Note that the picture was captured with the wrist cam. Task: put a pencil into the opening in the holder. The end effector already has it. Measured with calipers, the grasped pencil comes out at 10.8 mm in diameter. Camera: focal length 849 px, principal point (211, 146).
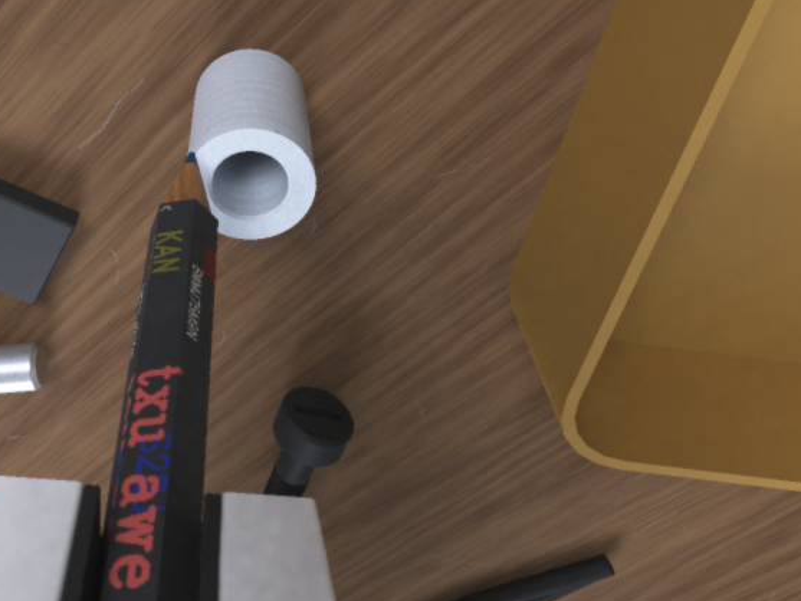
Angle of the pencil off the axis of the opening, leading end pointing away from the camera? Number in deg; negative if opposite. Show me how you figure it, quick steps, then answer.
Leading end at (192, 154)
50 mm back along its center line: (167, 379)
If it were straight, that would be at (168, 360)
The difference has a component of 19.5 px away from the camera
At about 5.96 px/mm, that's 19.5 / 5.96 = 3.3 mm
Its tail end leans asin(3.3 / 50) = 4° that way, so its leading end points toward the camera
Answer: -4
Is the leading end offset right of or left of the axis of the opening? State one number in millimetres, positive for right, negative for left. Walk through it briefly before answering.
Leading end at (192, 154), opening at (250, 186)
Gap along the axis ≈ 0.2 mm
Pushed straight in, it lands at (192, 153)
Its miss has a component of 59.6 px left
Scale that way ≈ 5.71 px/mm
Offset = 59.6 / 5.71 = 10.4 mm
Answer: -10.4
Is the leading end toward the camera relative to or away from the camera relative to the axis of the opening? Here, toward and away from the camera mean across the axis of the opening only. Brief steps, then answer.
Leading end at (192, 154), opening at (250, 186)
Gap along the axis ≈ 0.2 mm
Pushed straight in, it lands at (192, 153)
Its miss has a component of 29.4 px toward the camera
Scale that way ≈ 4.87 px/mm
Offset = 29.4 / 4.87 = 6.0 mm
Answer: toward
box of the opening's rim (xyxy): [211, 152, 288, 217]
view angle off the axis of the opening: 32°
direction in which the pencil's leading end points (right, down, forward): [0.04, -0.55, 0.83]
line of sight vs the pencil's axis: 34°
